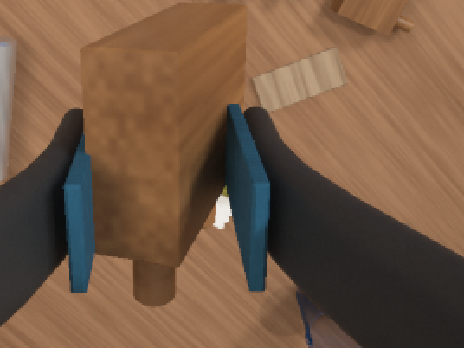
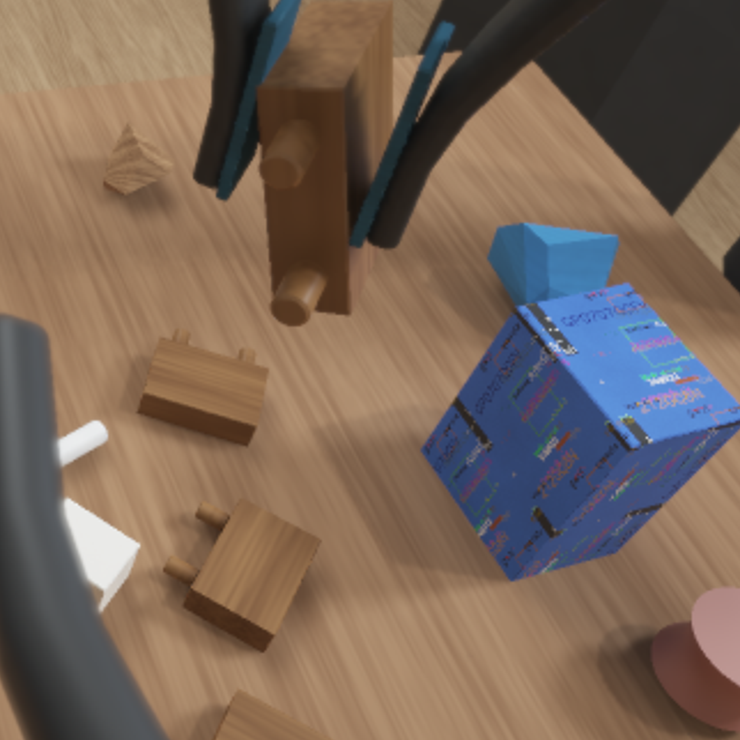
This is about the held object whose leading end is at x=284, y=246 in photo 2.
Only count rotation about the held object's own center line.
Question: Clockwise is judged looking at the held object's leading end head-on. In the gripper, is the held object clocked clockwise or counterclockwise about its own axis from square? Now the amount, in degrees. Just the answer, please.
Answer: counterclockwise, 18.1 degrees
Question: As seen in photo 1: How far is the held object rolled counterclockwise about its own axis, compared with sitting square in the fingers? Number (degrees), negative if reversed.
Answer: -18.1
